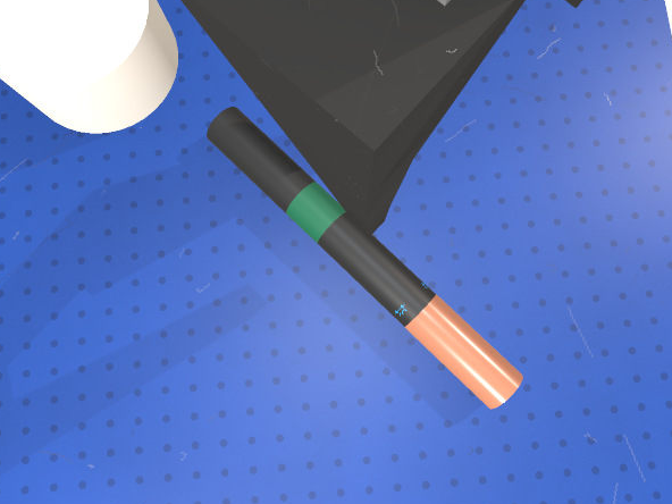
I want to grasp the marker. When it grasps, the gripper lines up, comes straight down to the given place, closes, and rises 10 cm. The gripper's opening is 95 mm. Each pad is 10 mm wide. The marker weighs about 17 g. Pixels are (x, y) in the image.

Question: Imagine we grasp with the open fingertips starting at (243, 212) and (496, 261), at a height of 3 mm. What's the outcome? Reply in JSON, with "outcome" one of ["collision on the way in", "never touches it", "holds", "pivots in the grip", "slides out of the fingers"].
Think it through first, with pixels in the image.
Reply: Way in: clear.
The fingers overlap it by 13 mm from their tips.
Width at the pads: 37 mm
Once gripped, the pads press on it head-on.
Weight: about 17 g
Center of mass: (359, 252), 14 mm horizontally from the middle of where it's gripped
The pads can hold that.
Answer: {"outcome": "holds"}
